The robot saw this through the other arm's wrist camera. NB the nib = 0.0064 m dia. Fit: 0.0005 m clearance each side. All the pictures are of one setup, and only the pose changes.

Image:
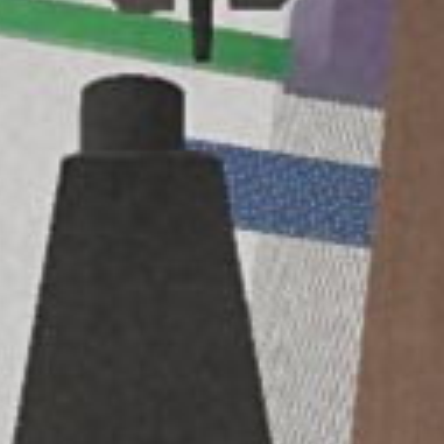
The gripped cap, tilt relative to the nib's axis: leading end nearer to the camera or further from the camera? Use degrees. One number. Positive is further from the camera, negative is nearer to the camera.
1
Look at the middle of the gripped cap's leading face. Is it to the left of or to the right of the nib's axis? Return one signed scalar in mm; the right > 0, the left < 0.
-7.3
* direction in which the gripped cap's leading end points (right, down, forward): [-0.02, -0.94, 0.33]
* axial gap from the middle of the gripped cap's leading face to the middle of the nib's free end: 2.0 mm

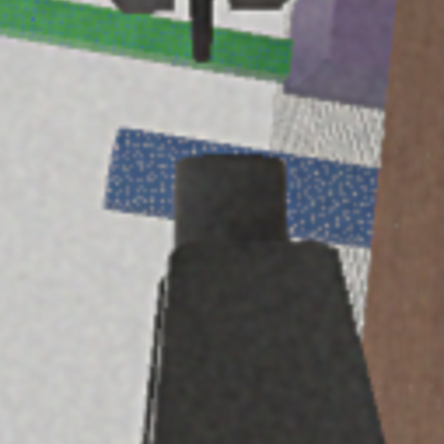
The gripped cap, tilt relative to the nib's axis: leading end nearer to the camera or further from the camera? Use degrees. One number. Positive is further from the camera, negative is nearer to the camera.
-5
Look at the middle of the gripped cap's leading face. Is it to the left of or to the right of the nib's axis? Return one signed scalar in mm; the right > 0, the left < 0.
2.5
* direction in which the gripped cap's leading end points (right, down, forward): [0.00, -0.97, 0.23]
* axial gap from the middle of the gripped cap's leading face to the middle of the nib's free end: 10.7 mm

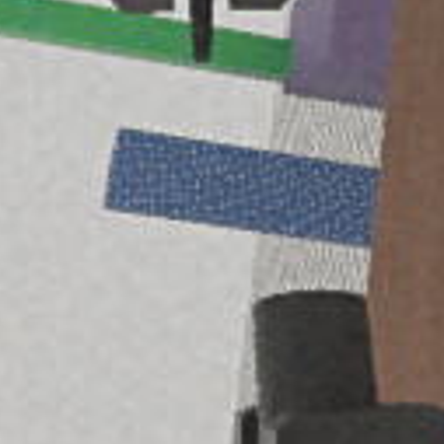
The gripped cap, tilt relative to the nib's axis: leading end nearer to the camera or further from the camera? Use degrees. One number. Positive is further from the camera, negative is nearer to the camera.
8
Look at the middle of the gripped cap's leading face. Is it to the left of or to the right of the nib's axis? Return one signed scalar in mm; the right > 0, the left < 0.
9.6
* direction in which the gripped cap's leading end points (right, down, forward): [-0.03, -0.90, 0.44]
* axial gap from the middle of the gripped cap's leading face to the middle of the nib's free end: 24.2 mm

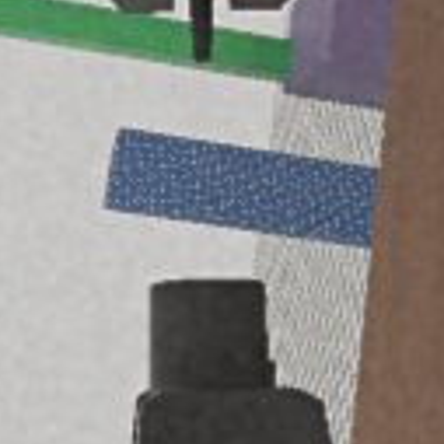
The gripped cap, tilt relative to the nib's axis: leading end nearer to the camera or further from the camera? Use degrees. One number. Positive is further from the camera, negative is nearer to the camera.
0
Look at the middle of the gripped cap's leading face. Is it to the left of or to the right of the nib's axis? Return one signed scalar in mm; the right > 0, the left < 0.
0.0
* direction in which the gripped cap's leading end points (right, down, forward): [-0.02, -0.95, 0.31]
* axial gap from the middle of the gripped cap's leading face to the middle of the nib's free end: 22.5 mm
